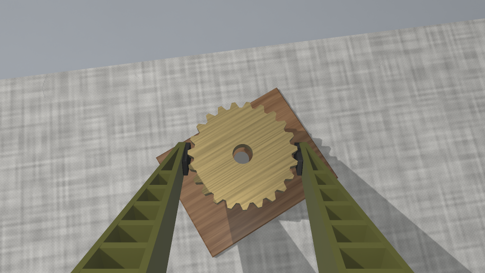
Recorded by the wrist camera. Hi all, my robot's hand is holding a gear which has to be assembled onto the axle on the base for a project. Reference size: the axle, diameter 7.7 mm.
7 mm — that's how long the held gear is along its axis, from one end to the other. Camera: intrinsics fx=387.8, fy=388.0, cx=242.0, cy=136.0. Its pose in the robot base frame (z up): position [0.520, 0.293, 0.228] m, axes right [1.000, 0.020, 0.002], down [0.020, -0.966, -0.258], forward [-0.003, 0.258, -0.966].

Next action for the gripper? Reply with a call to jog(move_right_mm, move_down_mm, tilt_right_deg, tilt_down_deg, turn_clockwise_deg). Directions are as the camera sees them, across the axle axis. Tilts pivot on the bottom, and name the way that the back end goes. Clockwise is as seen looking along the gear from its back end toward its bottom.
jog(-0.6, -0.2, 0, 0, 0)

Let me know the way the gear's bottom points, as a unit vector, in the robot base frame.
[0.00, 0.00, -1.00]

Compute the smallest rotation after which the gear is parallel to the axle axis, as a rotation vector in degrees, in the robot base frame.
[0, 0, 0]

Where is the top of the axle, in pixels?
(241, 159)

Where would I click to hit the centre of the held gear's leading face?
(242, 156)

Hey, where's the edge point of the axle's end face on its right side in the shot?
(249, 159)

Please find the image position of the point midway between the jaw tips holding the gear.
(242, 149)

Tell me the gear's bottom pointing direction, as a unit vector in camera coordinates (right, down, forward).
[0.00, 0.26, 0.97]

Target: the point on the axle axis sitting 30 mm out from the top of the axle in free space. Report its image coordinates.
(241, 145)

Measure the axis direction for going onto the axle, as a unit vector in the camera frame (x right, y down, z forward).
[0.00, 0.26, 0.97]

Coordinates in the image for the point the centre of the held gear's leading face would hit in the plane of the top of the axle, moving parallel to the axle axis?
(242, 159)

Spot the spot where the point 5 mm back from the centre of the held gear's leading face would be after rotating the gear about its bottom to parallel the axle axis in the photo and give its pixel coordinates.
(242, 154)
